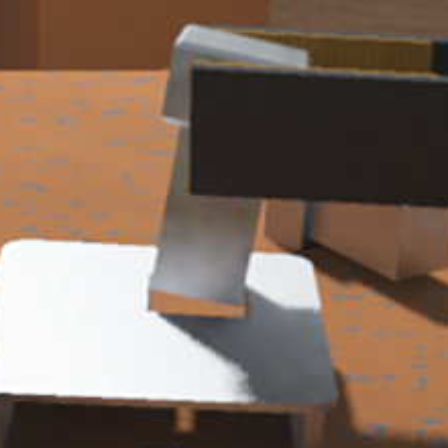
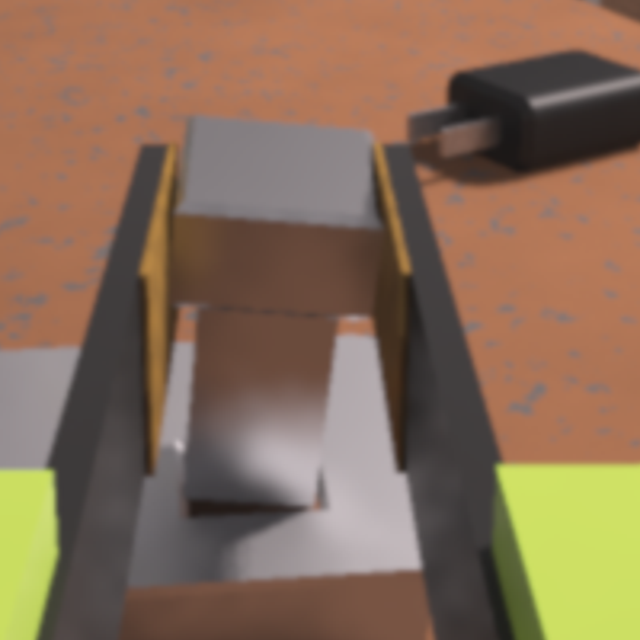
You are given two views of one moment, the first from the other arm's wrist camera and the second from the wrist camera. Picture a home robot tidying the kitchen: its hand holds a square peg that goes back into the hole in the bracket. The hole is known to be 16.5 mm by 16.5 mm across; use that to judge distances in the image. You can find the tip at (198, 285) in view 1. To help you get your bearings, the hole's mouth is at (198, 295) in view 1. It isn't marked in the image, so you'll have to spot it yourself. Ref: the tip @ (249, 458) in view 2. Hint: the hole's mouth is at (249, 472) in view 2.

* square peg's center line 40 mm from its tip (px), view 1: (243, 62)
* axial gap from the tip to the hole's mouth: 1.9 mm
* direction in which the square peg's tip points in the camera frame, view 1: [-0.22, 0.91, 0.36]
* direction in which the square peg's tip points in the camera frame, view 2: [-0.10, 0.89, 0.44]
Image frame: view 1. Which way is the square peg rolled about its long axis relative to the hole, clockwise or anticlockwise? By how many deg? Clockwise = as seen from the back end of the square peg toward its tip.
clockwise, 5°
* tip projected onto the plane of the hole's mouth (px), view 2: (249, 471)
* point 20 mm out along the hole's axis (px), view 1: (204, 187)
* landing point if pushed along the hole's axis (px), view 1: (197, 295)
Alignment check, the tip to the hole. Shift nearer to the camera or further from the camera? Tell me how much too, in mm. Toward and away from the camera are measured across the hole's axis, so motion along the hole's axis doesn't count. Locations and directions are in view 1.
0.0 mm
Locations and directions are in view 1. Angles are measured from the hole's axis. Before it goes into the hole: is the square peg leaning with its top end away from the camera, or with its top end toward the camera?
away
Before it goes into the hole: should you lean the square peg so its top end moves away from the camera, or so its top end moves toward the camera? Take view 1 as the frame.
toward
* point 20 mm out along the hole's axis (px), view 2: (249, 331)
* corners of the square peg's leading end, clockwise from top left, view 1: (158, 263), (244, 282), (240, 307), (149, 288)
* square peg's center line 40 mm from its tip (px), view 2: (278, 185)
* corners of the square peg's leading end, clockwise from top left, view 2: (189, 414), (311, 422), (314, 506), (182, 498)
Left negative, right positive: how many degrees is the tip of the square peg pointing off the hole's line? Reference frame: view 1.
-8°
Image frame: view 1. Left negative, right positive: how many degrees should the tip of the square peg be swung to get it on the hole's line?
8°
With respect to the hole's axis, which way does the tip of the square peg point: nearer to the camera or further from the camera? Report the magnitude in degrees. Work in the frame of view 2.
further, 8°
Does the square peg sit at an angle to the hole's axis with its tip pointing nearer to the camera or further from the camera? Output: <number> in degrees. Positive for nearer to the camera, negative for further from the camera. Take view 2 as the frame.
-8
